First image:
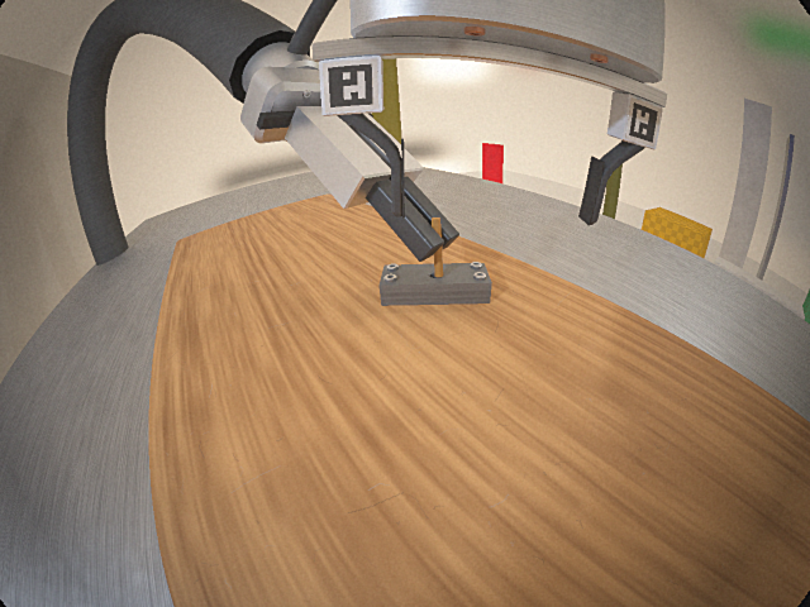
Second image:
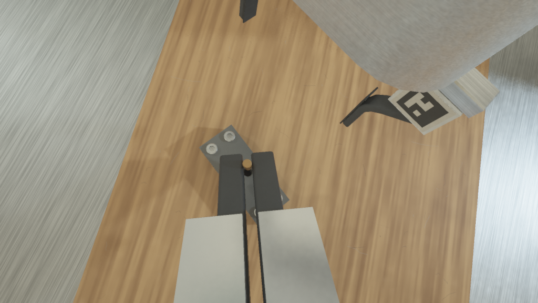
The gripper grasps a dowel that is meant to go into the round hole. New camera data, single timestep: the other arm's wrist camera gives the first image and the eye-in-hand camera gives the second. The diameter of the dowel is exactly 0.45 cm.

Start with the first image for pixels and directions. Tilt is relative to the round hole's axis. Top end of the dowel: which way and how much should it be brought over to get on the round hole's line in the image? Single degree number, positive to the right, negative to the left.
2.3°
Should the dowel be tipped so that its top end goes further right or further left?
right
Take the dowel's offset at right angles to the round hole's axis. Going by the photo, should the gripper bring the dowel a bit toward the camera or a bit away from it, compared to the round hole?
A bit away from the camera, 2.1 mm.
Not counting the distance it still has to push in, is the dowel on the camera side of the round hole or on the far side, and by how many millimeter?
On the camera side, 2.1 mm.
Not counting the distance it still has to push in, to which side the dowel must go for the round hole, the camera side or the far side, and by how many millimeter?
To the far side, 2.1 mm.
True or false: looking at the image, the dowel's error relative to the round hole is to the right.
True
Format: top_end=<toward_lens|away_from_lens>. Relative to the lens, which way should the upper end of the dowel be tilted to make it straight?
top_end=toward_lens
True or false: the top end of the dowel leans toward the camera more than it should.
False
